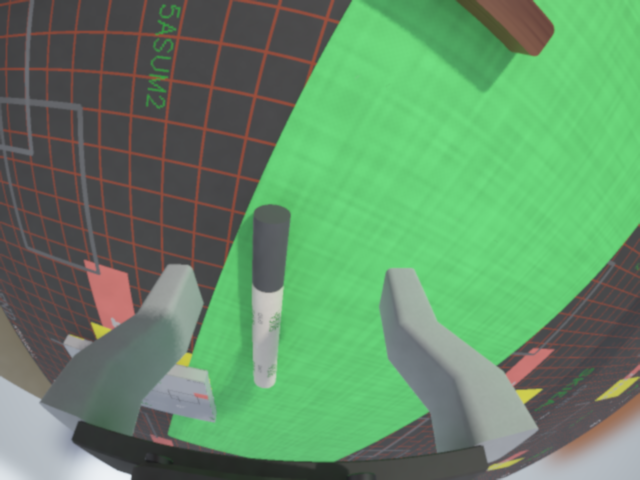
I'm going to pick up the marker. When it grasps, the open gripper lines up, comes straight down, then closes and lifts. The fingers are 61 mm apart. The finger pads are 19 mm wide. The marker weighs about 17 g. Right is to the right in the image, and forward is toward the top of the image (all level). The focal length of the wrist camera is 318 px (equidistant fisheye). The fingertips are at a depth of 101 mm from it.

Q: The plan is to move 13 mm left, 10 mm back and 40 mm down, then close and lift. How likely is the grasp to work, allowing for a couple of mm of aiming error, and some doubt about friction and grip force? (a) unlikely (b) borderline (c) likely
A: b

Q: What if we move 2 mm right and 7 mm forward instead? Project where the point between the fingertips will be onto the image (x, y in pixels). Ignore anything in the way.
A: (292, 274)

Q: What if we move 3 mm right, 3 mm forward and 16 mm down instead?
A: (299, 250)

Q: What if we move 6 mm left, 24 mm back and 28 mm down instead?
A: (283, 282)

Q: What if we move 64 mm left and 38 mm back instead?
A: (151, 344)

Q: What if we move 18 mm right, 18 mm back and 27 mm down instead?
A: (339, 276)

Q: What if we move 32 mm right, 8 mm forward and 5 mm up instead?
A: (392, 281)

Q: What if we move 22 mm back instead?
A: (291, 331)
